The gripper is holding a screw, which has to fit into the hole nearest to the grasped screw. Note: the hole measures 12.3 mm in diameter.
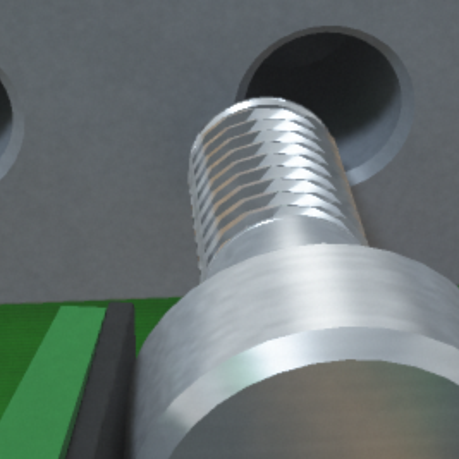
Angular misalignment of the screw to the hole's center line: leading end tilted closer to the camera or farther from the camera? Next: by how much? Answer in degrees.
0°

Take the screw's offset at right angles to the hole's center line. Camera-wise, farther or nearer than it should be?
Farther

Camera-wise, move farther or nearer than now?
Nearer
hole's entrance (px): [324, 110]
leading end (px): [262, 162]
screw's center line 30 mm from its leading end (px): [311, 386]
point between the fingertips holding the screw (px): [328, 410]
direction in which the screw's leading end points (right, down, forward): [-0.10, -0.46, 0.88]
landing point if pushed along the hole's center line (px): [262, 161]
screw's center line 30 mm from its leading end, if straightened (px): [311, 386]
